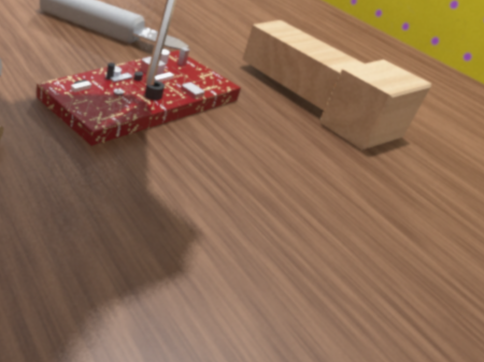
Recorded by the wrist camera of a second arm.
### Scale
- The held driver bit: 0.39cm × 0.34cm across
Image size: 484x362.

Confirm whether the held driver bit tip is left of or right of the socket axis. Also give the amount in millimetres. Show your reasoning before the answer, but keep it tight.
Lower end at (148, 83), socket at (155, 84)
Gap along the axis ≈ 2.9 mm
Pushed straight in, it lands at (147, 89)
Its miss has a component of 6.8 px left
Scale that way ≈ 2.28 px/mm
Offset = 6.8 / 2.28 = 3.0 mm
So: Left, 3.0 mm

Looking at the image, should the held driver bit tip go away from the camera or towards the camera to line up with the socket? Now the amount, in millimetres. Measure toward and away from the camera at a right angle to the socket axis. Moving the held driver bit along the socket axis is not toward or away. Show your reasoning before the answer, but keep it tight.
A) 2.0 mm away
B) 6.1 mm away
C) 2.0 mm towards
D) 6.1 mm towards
Lower end at (148, 83), socket at (155, 84)
Gap along the axis ≈ 2.9 mm
Pushed straight in, it lands at (147, 89)
Its miss has a component of 6.5 px towards the camera
Scale that way ≈ 1.06 px/mm
Offset = 6.5 / 1.06 = 6.1 mm
So: B

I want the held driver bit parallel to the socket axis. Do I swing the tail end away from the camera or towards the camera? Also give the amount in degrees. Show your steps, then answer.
If it were straight, the held driver bit would be seen about 63° from end-on
It's seen about 74° from end-on
Its tail end leans 74 - 63 = 11° away from the camera, so its lower end points towards the camera
So: Towards, 11°

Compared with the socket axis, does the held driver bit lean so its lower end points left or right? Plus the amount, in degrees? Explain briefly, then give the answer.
Lower end at (148, 83)
30 mm back along its center line: (167, 13)
If it were straight, that would be at (161, 16)
The difference has a component of 5.5 px right
At about 2.5 px/mm, that's 5.5 / 2.5 = 2.2 mm
Its tail end leans asin(2.2 / 30) = 4° that way, so its lower end points left
So: Left, 4°

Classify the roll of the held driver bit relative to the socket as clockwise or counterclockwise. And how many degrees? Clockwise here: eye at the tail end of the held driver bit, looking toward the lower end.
Can't tell exactly from this view: probably between 40° clockwise and 15° counterclockwise. I'd look again from closer, or from another side.
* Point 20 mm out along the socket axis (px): (164, 42)
